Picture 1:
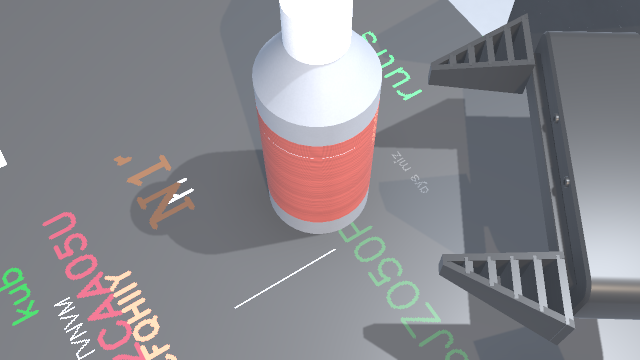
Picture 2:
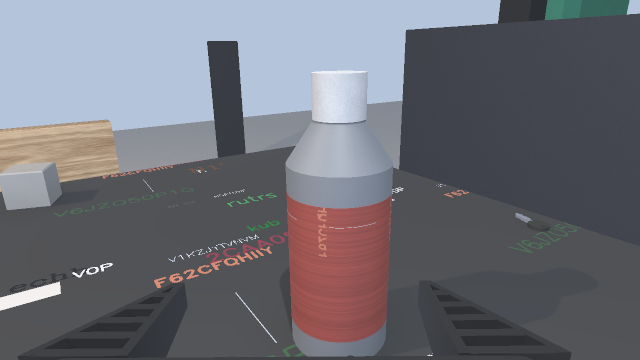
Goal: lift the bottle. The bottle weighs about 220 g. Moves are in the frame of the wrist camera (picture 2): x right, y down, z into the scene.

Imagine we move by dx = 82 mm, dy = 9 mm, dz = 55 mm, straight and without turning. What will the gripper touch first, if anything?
The bottle
